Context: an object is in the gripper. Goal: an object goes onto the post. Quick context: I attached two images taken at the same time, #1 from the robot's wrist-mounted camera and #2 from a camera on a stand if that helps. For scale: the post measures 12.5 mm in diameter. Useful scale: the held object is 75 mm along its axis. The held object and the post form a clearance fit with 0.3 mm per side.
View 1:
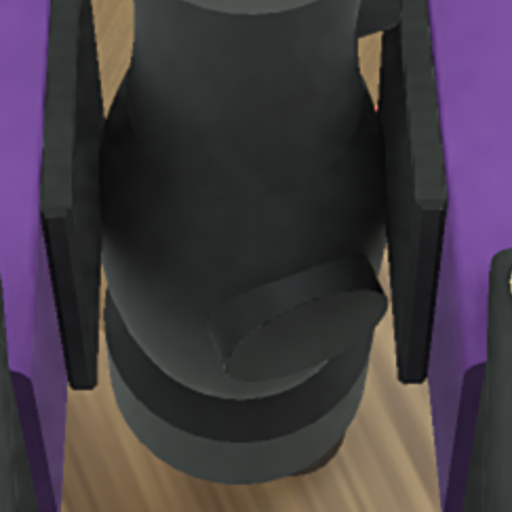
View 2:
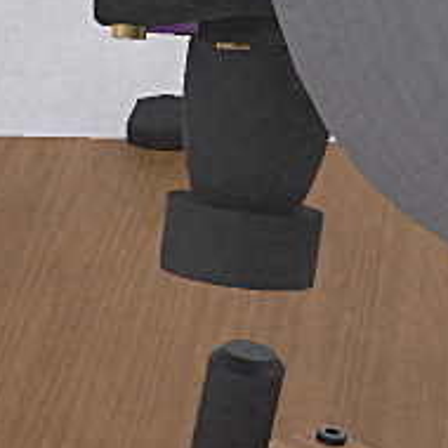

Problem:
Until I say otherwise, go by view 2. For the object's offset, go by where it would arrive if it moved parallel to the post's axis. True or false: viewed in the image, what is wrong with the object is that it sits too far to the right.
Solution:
False
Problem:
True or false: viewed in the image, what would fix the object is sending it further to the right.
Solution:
True
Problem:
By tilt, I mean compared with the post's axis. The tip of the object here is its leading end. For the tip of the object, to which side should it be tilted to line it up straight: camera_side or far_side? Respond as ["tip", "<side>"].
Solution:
["tip", "far_side"]
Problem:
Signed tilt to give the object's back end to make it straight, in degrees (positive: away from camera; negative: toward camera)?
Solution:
-9°
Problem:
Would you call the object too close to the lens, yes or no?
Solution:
Yes
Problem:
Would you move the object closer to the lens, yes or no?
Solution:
No
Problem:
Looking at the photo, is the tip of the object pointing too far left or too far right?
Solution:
It's pointing too far right.
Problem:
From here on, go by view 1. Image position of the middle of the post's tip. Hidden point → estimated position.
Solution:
(299,364)
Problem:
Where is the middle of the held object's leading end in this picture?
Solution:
(237,359)
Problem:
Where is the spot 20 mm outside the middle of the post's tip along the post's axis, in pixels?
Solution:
(305,318)
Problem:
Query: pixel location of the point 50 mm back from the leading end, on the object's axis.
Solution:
(244,98)
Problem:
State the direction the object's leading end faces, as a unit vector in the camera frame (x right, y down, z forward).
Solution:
[0.02, 0.56, 0.83]
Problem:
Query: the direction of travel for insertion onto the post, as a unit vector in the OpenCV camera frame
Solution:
[0.03, 0.41, 0.91]
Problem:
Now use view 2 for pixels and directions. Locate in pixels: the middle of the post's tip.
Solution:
(249,350)
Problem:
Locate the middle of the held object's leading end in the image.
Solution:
(236,275)
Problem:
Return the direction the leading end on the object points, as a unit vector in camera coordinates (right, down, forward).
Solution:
[-0.14, 0.98, 0.17]
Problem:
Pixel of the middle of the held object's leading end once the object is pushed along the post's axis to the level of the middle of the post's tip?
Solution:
(220,355)
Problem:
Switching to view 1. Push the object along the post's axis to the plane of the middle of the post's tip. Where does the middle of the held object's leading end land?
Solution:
(237,389)
